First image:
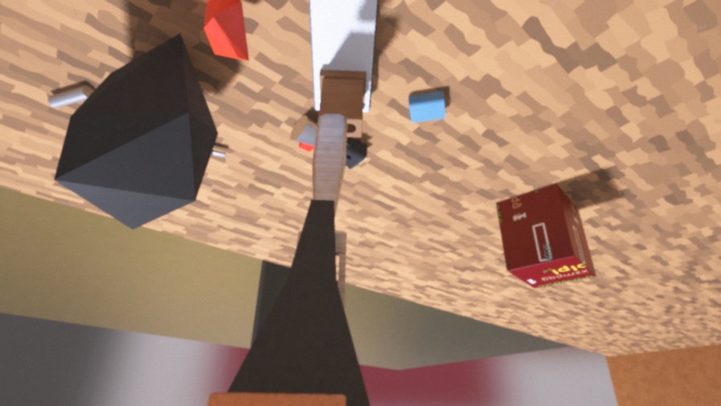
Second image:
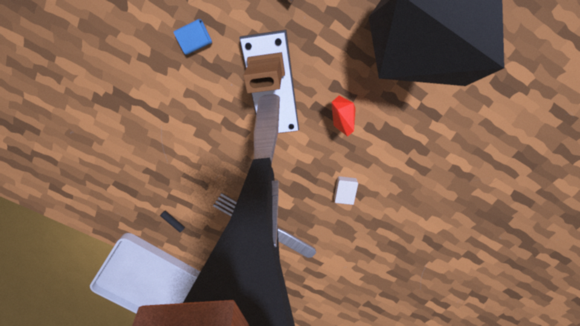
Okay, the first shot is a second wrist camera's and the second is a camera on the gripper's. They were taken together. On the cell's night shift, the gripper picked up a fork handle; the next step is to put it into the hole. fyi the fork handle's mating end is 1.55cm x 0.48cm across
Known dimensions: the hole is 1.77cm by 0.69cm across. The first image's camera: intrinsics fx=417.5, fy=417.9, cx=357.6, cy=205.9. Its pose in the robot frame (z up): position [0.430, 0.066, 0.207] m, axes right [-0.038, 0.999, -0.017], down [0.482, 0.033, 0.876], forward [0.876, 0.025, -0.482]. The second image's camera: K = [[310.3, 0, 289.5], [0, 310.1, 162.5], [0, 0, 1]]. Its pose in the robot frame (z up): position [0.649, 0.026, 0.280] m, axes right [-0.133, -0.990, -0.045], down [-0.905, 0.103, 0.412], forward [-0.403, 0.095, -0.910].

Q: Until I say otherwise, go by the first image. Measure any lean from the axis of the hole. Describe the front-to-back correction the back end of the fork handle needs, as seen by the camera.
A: Leaning away from the camera
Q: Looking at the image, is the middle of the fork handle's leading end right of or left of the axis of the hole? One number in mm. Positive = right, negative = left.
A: -4.5
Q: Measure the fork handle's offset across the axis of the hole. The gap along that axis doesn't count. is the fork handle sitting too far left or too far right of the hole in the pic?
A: too far left
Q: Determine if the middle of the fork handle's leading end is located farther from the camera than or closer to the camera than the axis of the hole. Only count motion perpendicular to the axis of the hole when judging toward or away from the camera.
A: closer
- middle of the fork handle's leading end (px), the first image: (333, 116)
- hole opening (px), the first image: (340, 128)
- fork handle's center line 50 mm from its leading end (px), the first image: (328, 173)
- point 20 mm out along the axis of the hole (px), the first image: (339, 153)
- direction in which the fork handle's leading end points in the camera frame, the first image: [0.00, -0.68, 0.74]
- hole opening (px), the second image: (261, 82)
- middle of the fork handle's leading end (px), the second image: (269, 96)
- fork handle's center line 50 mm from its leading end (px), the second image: (265, 138)
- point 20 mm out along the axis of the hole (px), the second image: (258, 92)
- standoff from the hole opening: 2.0 mm
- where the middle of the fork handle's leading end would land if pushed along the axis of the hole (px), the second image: (269, 95)
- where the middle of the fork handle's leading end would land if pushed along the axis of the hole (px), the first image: (333, 113)
